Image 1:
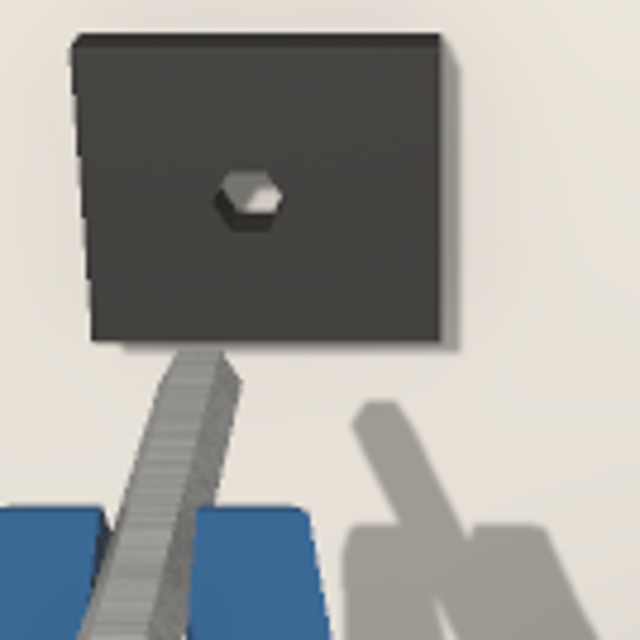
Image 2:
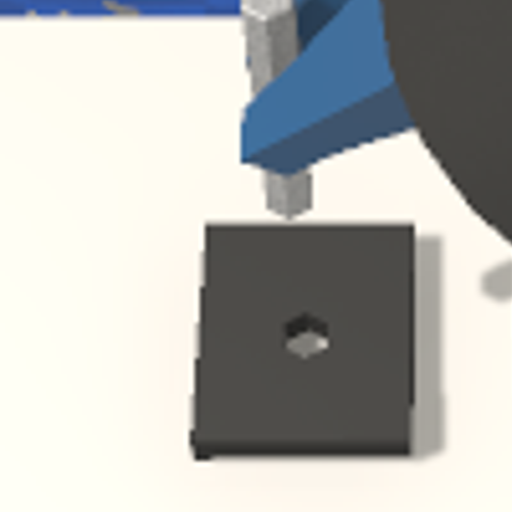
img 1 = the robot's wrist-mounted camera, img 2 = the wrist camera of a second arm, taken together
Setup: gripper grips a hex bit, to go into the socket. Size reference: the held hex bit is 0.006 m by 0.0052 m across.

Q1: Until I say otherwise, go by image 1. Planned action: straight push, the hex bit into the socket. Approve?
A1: Yes. It's lined up and straight, so guide it straight in.
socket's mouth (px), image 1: [248, 202]
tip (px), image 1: [201, 380]
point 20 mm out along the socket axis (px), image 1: [225, 291]
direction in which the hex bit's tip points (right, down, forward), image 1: [0.00, -0.38, 0.93]
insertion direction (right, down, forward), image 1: [0.00, -0.38, 0.92]
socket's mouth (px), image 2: [305, 335]
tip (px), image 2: [290, 199]
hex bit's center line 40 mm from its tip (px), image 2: [268, 8]
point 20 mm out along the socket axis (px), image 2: [297, 264]
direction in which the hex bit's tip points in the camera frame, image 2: [-0.02, 0.58, 0.81]
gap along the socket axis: 36.2 mm
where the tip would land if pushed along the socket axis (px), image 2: [304, 334]
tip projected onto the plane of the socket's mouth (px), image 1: [249, 201]
